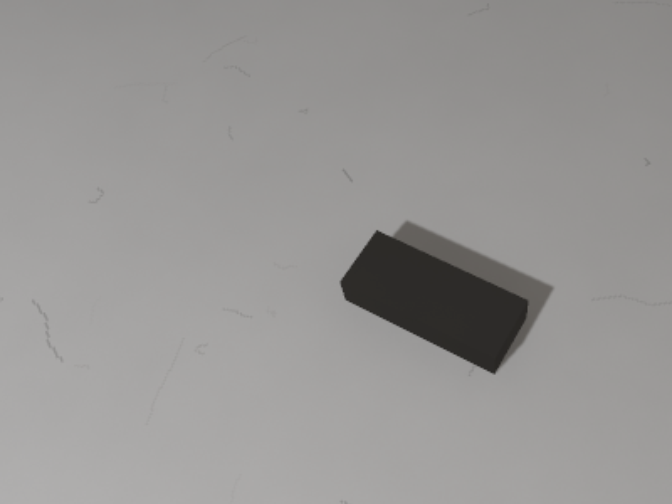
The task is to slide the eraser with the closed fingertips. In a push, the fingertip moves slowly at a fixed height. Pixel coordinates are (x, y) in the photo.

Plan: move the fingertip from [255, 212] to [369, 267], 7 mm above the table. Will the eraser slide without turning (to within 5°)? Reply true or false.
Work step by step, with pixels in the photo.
In the photo, it goes mostly right.
The center of mass is at [433, 300].
The push's line passes through the center of mass.
Pushing right, through the center of mass, slides it with almost no turn.
Answer: true
